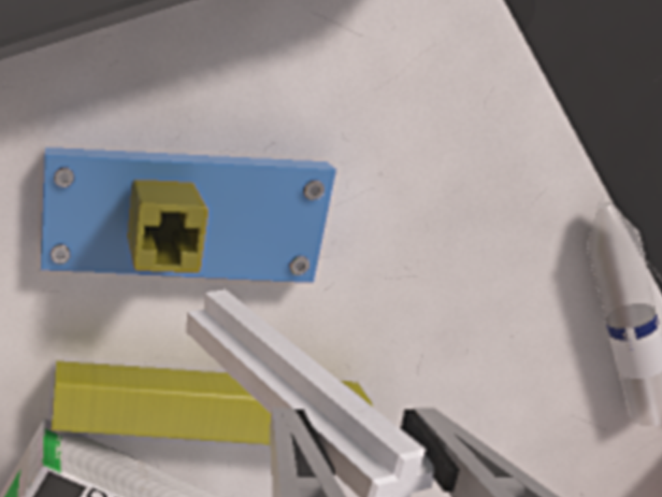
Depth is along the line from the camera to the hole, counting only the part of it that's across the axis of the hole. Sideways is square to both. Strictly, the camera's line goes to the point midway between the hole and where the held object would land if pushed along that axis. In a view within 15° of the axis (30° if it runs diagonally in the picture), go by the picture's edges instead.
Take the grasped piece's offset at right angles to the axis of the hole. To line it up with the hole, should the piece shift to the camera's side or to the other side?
the camera's side
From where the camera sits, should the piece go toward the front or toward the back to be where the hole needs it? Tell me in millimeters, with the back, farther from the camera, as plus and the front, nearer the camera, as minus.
-4.7 mm
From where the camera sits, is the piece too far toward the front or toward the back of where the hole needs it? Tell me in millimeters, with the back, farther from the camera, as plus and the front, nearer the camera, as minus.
+4.7 mm
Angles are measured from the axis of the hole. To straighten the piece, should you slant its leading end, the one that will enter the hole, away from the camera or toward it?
away
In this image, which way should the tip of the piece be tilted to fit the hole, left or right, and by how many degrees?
Right, 17 degrees
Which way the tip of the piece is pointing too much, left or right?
It points too much to the left.
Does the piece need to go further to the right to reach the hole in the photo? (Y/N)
N
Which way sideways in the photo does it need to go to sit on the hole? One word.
left
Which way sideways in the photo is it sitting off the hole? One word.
right
